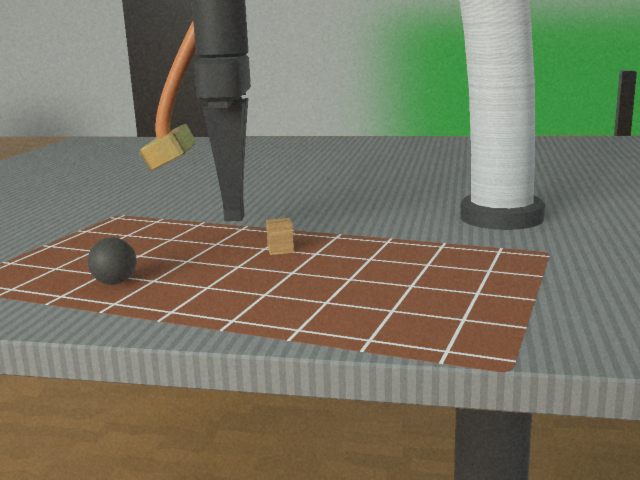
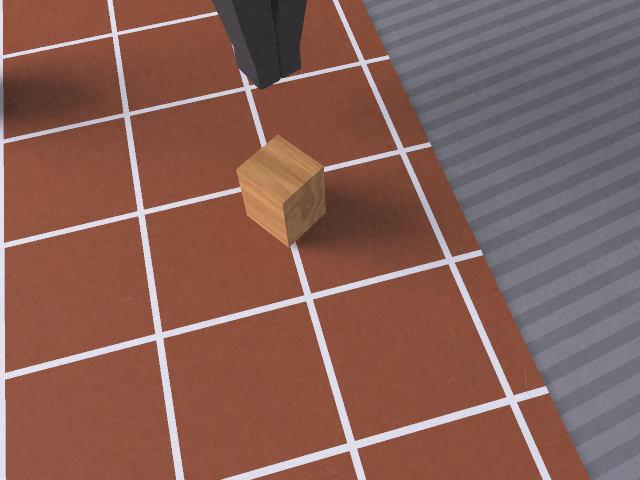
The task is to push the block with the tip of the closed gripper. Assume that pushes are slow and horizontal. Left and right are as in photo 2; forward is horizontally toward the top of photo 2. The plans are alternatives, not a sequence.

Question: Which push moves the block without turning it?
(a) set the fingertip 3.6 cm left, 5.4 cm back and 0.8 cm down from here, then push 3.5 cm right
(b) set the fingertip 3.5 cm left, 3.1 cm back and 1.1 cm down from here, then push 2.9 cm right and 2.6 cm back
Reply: (a)
